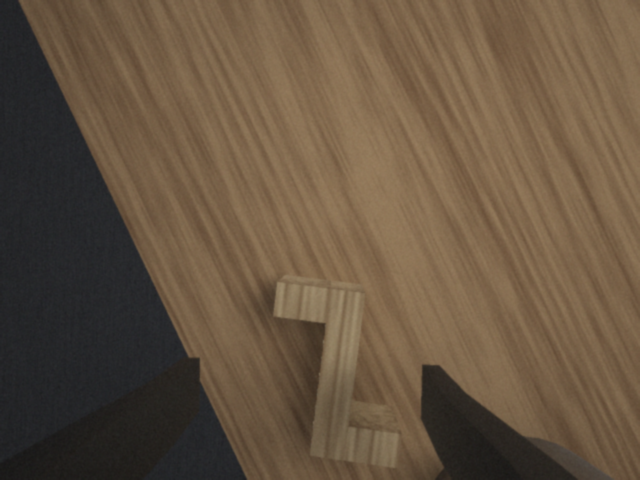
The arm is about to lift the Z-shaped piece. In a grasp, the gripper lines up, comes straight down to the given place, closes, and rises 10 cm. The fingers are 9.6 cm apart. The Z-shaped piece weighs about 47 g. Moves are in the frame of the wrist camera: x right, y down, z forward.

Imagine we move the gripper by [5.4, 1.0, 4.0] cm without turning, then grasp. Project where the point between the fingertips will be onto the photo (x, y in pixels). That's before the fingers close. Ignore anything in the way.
[412, 376]

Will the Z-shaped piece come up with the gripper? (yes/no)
no

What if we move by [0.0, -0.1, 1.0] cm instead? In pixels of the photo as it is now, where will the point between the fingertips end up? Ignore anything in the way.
[309, 378]

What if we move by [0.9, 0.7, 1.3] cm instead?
[328, 392]

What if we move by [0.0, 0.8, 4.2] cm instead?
[311, 373]

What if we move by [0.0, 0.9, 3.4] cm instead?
[311, 380]
